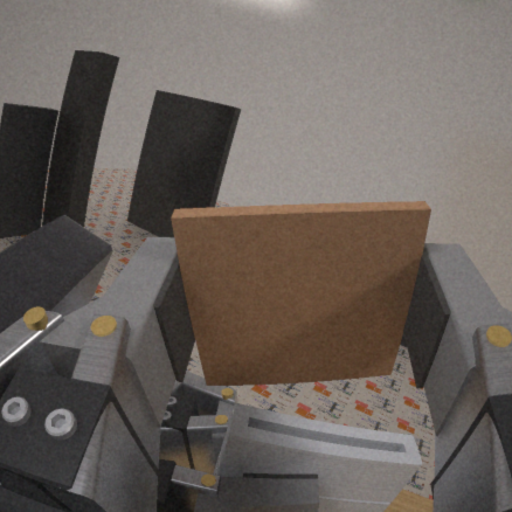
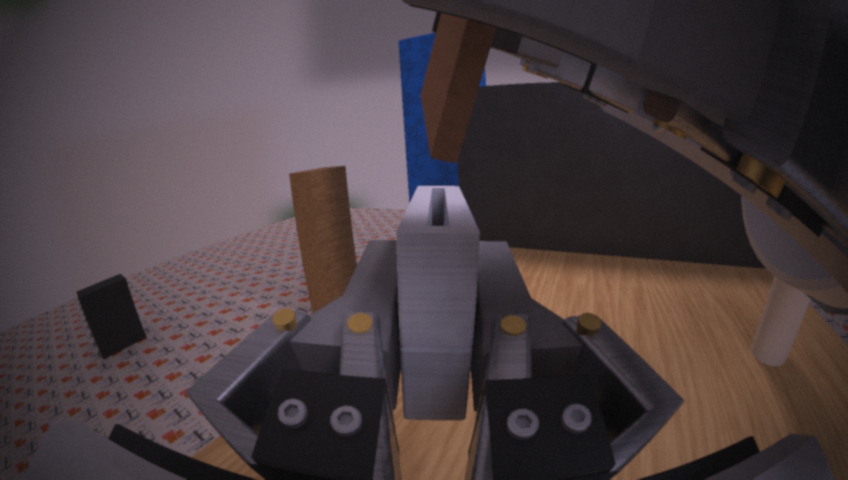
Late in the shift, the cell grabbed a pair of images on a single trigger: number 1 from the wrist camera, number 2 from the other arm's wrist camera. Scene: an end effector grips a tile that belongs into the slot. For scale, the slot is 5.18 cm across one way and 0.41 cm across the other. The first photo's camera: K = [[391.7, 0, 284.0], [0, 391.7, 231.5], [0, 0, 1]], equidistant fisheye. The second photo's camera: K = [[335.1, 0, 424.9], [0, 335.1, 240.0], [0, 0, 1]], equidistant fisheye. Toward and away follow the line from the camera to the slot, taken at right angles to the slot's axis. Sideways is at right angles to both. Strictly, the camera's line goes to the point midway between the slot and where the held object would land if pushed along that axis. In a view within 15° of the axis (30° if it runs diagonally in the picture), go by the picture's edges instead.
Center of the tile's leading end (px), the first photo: (300, 378)
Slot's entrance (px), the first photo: (331, 438)
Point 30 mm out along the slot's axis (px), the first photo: (369, 365)
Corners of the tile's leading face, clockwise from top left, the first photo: (207, 376), (388, 365), (391, 375), (206, 386)
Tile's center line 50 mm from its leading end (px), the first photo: (304, 219)
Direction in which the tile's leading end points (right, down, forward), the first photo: [0.01, 0.85, 0.52]
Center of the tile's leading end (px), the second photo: (432, 117)
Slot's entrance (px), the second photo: (438, 201)
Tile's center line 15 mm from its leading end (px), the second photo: (451, 44)
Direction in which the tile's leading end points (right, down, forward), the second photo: [-0.23, 0.81, 0.53]
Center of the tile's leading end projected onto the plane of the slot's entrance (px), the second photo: (431, 214)
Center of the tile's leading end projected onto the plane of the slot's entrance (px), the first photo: (280, 425)
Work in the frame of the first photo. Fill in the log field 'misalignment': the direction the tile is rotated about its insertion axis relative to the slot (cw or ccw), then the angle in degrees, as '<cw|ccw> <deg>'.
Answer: ccw 6.5
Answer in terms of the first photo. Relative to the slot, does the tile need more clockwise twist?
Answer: Yes.
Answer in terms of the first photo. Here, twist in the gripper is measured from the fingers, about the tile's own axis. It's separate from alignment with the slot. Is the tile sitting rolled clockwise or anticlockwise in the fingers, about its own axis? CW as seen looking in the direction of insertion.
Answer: Anticlockwise
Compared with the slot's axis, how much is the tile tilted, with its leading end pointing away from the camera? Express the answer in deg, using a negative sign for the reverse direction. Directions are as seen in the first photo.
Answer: 18.9
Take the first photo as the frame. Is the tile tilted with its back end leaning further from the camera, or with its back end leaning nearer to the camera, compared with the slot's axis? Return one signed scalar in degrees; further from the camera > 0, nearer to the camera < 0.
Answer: -18.9
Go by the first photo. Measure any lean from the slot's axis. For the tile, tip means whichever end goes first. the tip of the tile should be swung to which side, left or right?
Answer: left
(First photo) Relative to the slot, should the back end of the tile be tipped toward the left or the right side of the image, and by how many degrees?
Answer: Toward the right side, 10.3 degrees
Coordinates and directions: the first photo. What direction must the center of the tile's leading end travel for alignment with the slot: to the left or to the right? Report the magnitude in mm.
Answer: Right, 15.7 mm
